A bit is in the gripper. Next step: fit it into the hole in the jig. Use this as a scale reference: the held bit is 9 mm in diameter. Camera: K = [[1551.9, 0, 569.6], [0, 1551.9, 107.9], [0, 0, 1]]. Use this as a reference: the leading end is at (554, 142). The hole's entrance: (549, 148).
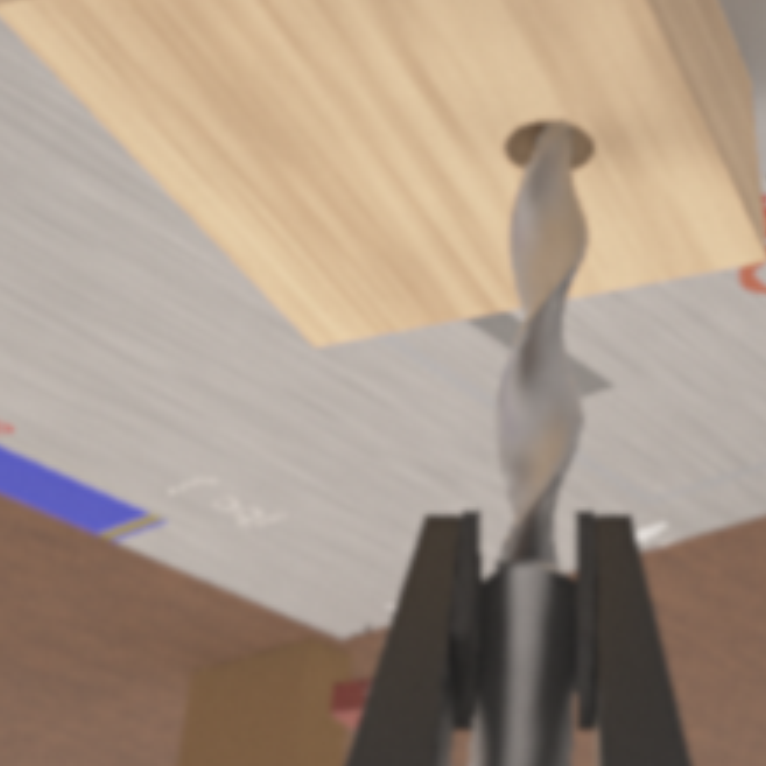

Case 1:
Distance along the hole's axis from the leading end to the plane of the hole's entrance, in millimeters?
0 mm

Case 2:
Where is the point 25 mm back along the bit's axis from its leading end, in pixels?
(544, 328)

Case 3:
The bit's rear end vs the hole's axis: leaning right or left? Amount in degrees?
2° left

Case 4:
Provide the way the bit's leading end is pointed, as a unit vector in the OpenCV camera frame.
[0.04, -0.77, 0.63]

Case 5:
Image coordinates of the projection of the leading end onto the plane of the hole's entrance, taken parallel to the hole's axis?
(554, 141)

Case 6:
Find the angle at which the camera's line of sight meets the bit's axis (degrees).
52
